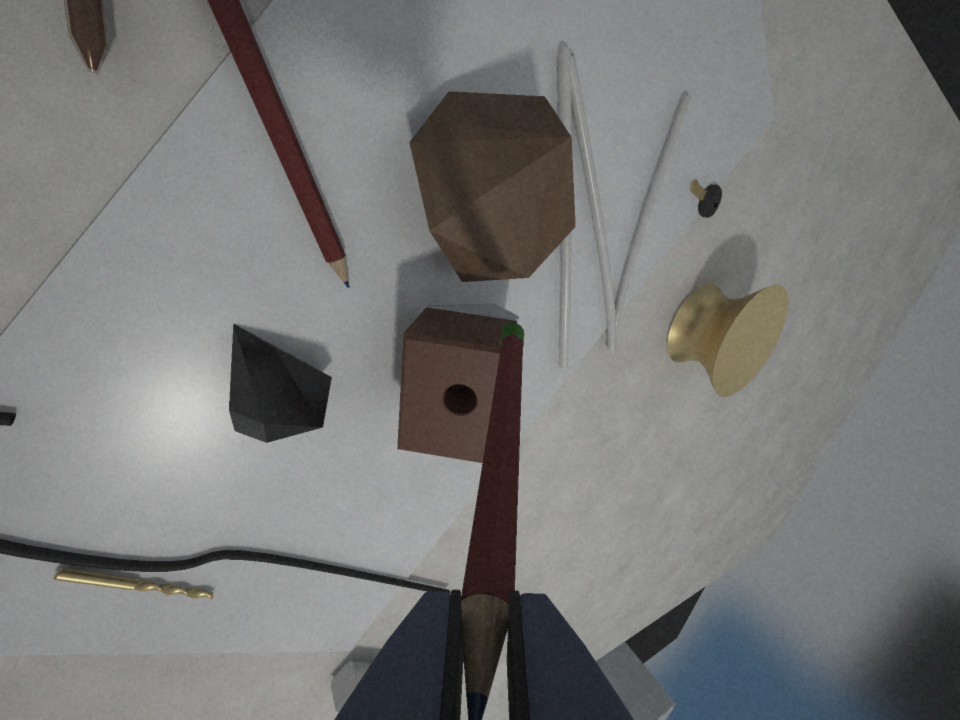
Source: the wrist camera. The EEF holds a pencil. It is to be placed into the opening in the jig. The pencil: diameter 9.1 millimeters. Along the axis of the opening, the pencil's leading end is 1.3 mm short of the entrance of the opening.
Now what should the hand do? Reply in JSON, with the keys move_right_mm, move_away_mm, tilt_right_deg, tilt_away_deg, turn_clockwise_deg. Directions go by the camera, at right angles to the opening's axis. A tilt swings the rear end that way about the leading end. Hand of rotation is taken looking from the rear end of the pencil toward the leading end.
{"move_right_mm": -16.8, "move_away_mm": 36.4, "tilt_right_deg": 1, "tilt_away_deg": -4, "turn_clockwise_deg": 0}
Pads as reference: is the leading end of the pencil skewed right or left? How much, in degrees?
Right, 6 degrees
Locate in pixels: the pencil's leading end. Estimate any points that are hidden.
(513, 332)
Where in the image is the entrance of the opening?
(459, 400)
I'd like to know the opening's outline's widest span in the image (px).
34 px
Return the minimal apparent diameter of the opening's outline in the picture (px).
29 px
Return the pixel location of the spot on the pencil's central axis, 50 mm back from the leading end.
(506, 397)
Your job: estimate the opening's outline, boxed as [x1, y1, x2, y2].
[443, 384, 476, 414]
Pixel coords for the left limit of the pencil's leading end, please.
(504, 330)
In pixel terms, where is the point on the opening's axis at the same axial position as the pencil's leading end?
(459, 401)
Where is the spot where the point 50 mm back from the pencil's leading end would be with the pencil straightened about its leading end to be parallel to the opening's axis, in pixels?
(511, 386)
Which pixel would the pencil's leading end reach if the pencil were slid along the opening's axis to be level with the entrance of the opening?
(513, 331)
